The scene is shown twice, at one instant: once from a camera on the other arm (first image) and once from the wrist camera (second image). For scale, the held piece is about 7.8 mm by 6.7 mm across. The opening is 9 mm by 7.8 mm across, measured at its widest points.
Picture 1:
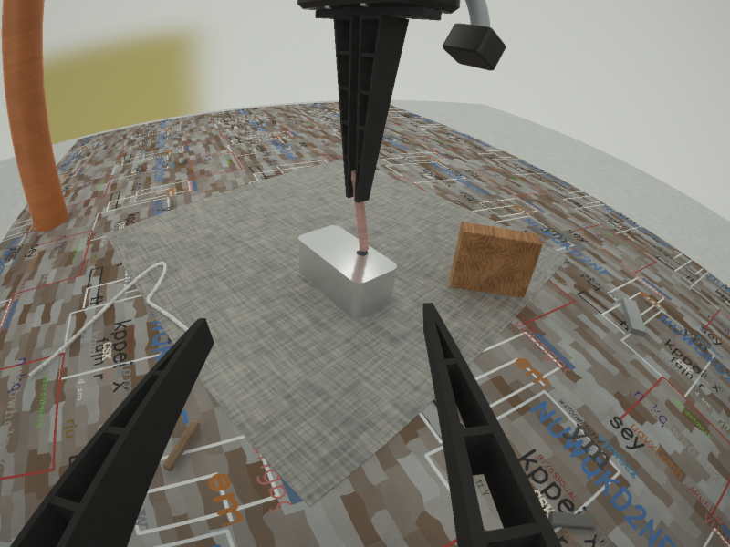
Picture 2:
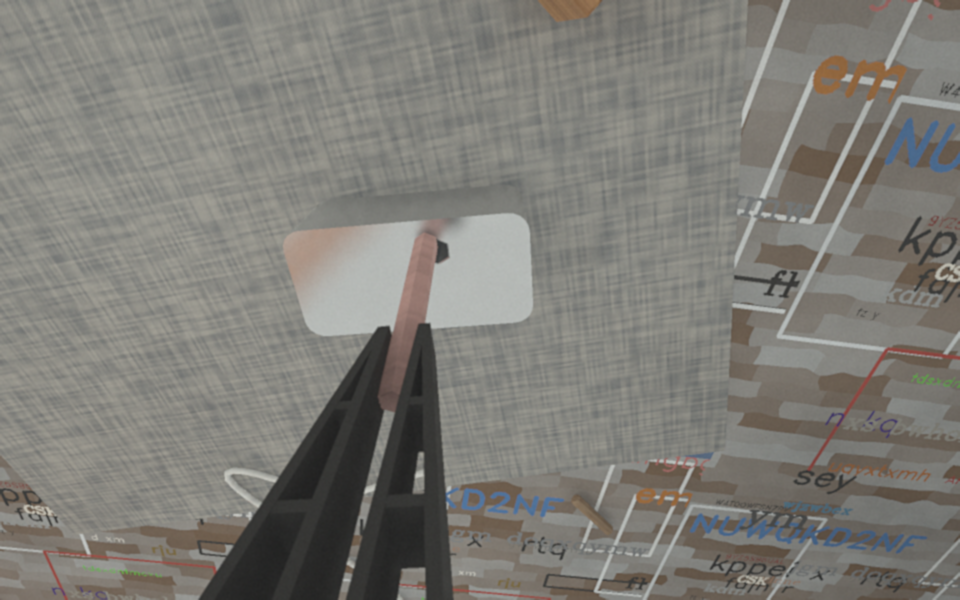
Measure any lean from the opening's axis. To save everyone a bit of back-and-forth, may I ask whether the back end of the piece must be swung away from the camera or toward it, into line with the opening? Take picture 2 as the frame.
Toward
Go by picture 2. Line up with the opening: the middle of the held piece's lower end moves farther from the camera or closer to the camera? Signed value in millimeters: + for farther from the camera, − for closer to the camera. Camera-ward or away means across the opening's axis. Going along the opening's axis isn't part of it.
2.7
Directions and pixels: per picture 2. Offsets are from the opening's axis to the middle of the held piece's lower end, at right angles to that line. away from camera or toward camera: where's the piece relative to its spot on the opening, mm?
toward camera, 2.7 mm
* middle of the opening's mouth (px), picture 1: (362, 252)
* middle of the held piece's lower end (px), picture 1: (364, 248)
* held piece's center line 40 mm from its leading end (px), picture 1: (359, 203)
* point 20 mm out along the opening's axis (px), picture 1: (363, 229)
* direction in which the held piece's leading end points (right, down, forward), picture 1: [0.08, 0.74, 0.66]
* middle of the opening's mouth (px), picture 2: (435, 251)
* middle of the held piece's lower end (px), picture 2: (426, 242)
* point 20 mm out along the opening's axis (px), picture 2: (429, 279)
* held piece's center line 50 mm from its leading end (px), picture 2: (404, 353)
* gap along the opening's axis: 0.9 mm
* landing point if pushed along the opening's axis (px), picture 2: (426, 241)
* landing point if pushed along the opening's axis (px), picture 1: (364, 249)
